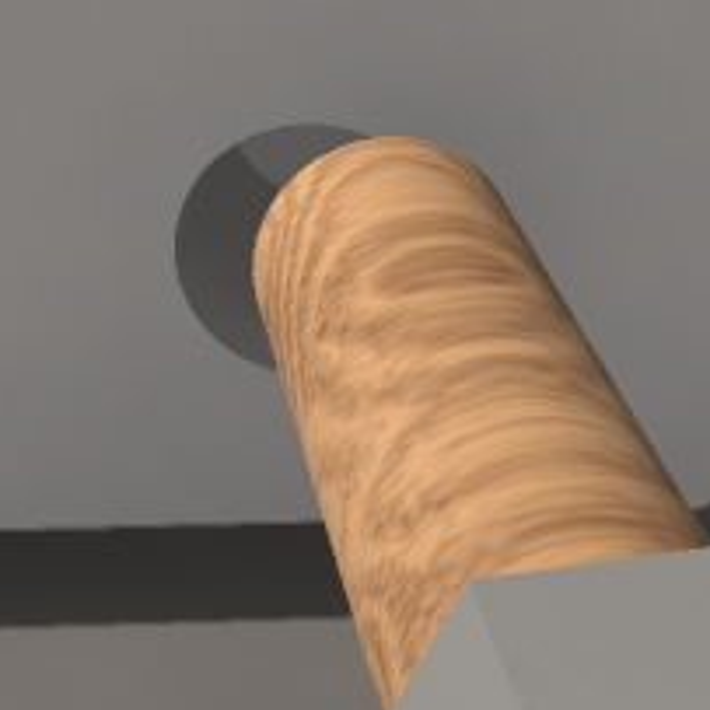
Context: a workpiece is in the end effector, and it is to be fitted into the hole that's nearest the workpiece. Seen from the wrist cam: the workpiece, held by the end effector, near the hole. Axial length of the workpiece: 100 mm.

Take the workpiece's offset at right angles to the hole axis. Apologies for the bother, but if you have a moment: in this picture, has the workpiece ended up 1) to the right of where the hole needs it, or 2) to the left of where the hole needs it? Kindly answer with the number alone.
1
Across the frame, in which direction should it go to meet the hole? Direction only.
left
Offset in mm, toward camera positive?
3 mm
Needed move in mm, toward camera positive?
-3 mm
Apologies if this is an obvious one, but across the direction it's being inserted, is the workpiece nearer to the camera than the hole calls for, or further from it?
nearer
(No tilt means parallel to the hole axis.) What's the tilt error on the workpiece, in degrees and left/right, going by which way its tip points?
11° left
